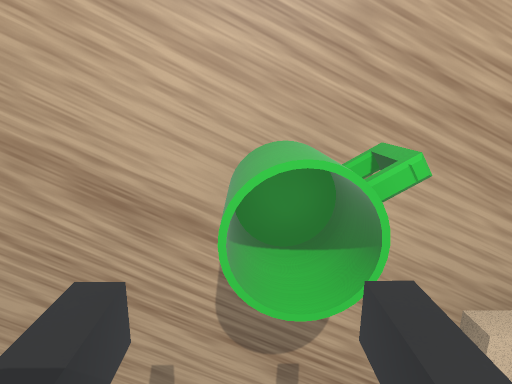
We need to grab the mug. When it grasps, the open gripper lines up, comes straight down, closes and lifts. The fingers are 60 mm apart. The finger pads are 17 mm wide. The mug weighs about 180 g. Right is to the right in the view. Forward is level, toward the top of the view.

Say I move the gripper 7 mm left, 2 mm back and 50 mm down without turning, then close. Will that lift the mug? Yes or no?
No

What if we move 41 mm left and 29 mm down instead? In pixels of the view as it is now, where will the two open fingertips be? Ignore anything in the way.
[34, 264] and [214, 263]

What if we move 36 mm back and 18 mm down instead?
[156, 375] and [335, 373]

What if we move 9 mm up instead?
[114, 336] and [374, 333]
